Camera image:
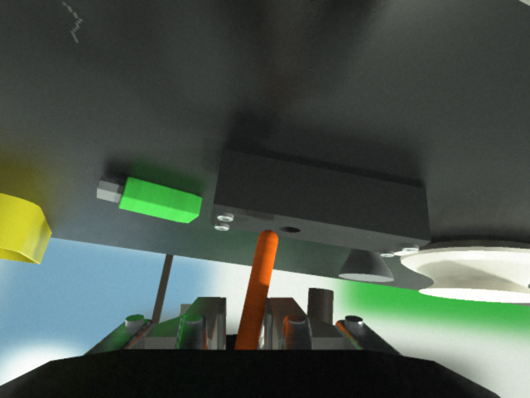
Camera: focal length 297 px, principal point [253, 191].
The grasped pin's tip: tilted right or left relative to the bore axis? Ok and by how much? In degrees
right, 6°
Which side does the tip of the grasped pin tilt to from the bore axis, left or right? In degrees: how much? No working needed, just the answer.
right, 6°
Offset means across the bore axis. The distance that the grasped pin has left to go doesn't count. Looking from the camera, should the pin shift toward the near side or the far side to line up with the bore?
Far side
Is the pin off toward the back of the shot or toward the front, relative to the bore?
Toward the front
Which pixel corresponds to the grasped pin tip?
[270, 230]
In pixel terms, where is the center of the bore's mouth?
[289, 229]
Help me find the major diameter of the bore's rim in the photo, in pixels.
22 px
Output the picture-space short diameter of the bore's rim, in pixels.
5 px
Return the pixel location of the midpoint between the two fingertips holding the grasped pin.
[245, 325]
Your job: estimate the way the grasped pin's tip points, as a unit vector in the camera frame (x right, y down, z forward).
[0.22, -0.92, 0.32]
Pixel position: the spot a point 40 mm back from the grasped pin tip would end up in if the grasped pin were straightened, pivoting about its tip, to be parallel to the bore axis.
[257, 348]
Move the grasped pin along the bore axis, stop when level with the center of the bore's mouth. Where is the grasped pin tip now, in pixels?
[271, 220]
